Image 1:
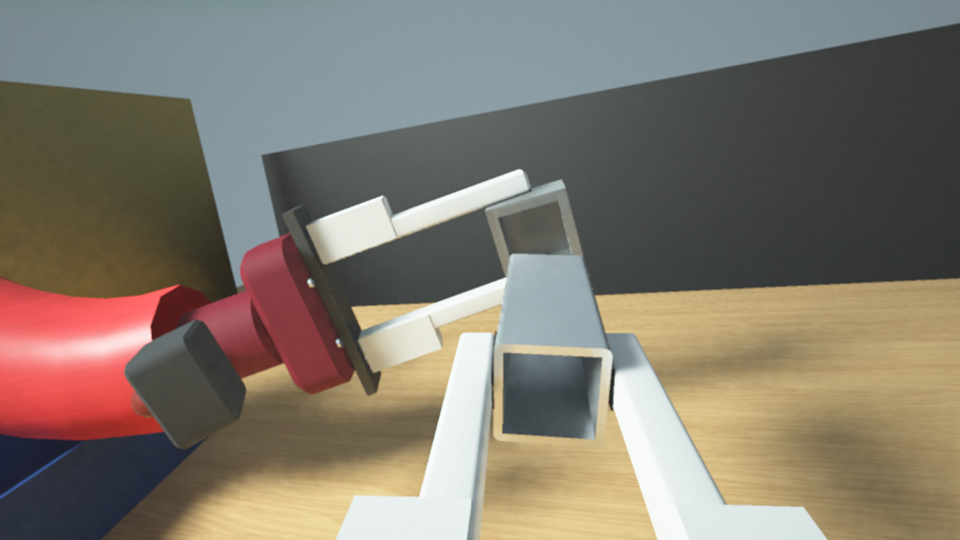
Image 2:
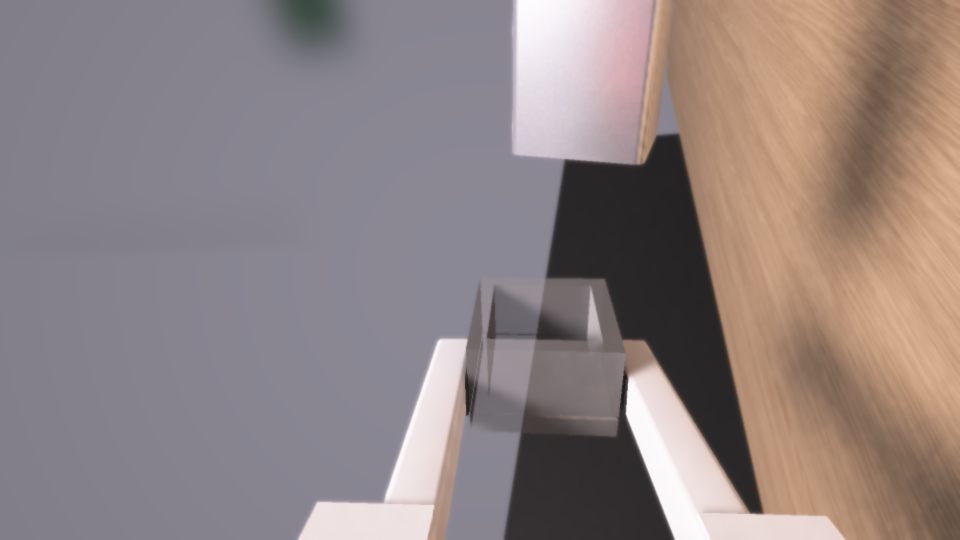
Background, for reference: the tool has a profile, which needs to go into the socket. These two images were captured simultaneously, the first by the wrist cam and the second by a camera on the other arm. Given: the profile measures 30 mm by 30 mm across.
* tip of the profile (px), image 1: (545, 289)
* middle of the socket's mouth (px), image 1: (535, 238)
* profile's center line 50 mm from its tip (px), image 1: (548, 347)
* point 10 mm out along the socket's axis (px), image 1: (536, 243)
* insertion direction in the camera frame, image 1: [0.09, -0.31, 0.95]
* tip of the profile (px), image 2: (587, 143)
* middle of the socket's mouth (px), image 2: (542, 310)
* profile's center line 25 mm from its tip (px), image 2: (595, 31)
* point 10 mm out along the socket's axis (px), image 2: (543, 279)
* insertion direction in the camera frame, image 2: [0.04, 0.90, 0.44]
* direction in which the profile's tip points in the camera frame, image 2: [0.02, 0.88, 0.47]
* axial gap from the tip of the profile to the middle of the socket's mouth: 48 mm
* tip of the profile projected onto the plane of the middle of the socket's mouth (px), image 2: (577, 310)
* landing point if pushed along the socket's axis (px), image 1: (541, 256)
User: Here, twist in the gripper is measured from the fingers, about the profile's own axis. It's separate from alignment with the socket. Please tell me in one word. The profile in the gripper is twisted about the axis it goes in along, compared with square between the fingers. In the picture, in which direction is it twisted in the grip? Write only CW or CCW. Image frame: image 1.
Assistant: CW
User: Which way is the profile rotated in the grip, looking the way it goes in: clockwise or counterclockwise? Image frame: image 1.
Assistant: clockwise
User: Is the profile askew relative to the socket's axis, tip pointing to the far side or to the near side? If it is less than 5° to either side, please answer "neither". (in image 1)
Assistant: neither
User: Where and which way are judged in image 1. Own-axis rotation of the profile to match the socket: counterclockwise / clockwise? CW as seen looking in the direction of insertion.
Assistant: counterclockwise
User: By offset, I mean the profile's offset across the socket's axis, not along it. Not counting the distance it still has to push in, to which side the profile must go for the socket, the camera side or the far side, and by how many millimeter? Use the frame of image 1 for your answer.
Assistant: To the camera side, 10 mm.
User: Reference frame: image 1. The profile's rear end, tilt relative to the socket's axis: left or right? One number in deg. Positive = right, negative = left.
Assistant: -1.4
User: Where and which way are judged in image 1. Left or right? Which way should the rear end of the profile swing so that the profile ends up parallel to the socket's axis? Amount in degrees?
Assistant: right, 1.4°
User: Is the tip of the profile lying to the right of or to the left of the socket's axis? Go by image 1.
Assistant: right
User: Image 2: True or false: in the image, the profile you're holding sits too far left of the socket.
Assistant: False
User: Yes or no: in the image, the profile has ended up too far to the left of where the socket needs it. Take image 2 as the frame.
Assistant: No
